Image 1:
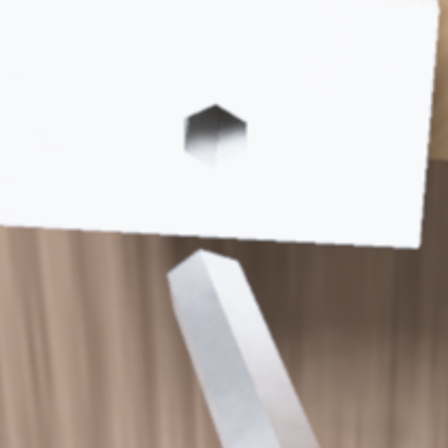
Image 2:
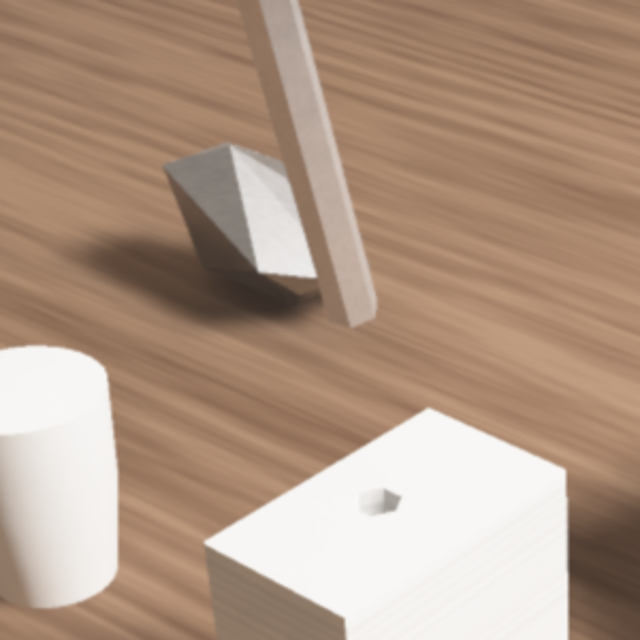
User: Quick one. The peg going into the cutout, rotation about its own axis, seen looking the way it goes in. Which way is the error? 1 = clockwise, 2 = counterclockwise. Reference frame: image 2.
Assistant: 2

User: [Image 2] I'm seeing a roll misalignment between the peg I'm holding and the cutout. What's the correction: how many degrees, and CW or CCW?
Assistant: 8.3° CW

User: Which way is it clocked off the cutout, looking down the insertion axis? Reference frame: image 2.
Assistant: Counterclockwise

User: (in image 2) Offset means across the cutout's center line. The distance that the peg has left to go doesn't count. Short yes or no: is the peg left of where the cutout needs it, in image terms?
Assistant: Yes

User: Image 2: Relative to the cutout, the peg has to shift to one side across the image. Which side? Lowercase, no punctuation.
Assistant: right

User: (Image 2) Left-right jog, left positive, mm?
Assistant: -1.3 mm

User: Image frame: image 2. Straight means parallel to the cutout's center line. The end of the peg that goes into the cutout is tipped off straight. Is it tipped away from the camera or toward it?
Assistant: away

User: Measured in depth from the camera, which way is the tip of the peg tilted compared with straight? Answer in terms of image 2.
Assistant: Away from the camera

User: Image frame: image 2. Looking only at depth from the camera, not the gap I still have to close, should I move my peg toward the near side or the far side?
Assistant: Toward the near side.

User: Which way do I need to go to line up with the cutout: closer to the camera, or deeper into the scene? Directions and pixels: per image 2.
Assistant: Closer to the camera.

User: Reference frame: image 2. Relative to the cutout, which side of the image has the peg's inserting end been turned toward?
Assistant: Right

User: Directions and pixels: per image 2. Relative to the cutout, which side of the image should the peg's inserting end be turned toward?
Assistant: Left

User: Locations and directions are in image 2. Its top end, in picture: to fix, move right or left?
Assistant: right
